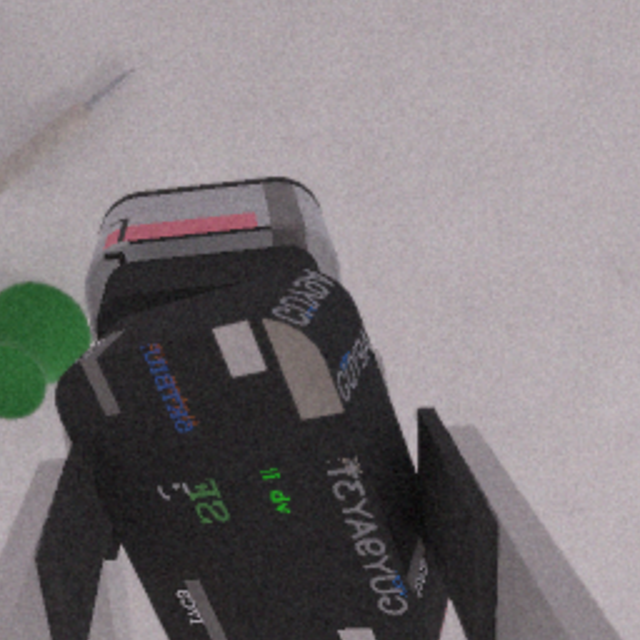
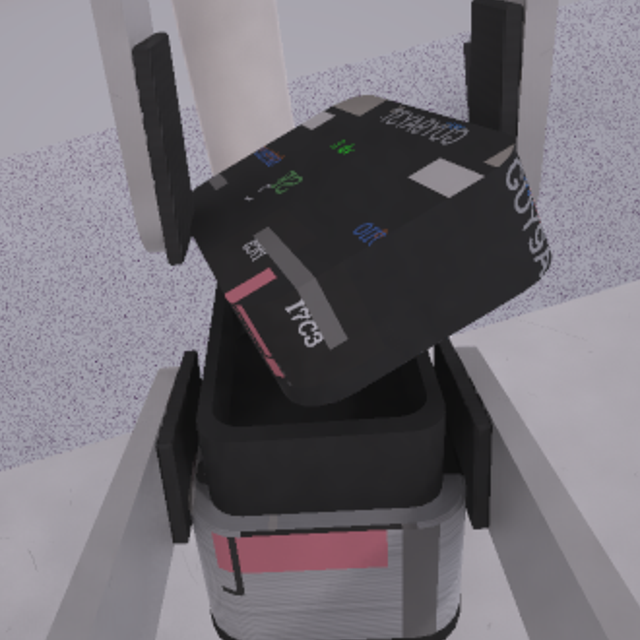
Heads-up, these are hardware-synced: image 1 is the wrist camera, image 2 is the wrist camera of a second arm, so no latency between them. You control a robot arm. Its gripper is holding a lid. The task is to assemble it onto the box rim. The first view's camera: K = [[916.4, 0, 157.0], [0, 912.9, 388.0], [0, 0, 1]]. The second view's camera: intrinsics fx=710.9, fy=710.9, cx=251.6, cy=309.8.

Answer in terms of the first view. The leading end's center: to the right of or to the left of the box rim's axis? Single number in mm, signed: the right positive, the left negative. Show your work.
Leading end at (277, 464), box rim at (224, 437)
Gap along the axis ≈ 10.6 mm
Pushed straight on, it lands at (272, 428)
Its miss has a component of 48.6 px to the right
Scale that way ≈ 6.31 px/mm
Offset = 48.6 / 6.31 = 7.7 mm
Answer: 7.7
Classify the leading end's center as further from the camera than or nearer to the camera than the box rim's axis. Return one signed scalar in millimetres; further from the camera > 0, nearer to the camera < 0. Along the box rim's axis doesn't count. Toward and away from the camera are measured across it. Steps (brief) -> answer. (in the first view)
The first view: leading end at (277, 464), box rim at (224, 437)
The second view: leading end at (356, 268), box rim at (312, 331)
Let g be the gap along the axis, d the offset away from the first view's camera, and s the offset to the right in the first view
s ≈ 7.7 mm
In the first view it looks 4.2 mm out along the axis: 0.51 g + 0.86 d - 0.04 s = 4.2
In the second view it looks 9.5 mm out along the axis: 0.84 g - 0.55 d = 9.5
Solving: g = 10.6 mm, d = -1.1 mm
Answer: -1.1
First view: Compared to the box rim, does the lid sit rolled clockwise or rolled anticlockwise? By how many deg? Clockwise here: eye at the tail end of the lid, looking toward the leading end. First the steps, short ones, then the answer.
Across its leading end, its midline runs from (166, 481) to (407, 444)
Matched to the box rim, that would run from (156, 449) to (413, 480)
So it's rolled about 17° anticlockwise
Answer: anticlockwise, 17°
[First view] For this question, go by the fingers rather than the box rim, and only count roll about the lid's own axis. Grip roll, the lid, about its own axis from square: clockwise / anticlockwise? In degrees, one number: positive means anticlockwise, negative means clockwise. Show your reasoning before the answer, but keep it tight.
Across its leading end, its midline runs from (166, 481) to (407, 444)
Square in the fingers, that would run from (156, 449) to (413, 480)
So it's rolled about 17° anticlockwise
Answer: 17
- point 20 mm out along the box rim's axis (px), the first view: (227, 510)
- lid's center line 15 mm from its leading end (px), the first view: (244, 522)
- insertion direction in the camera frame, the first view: [0.04, -0.46, 0.88]
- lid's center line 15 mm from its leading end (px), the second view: (317, 188)
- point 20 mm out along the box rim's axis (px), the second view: (304, 221)
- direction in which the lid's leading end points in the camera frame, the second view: [0.46, 0.77, 0.45]
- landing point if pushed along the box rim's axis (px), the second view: (358, 324)
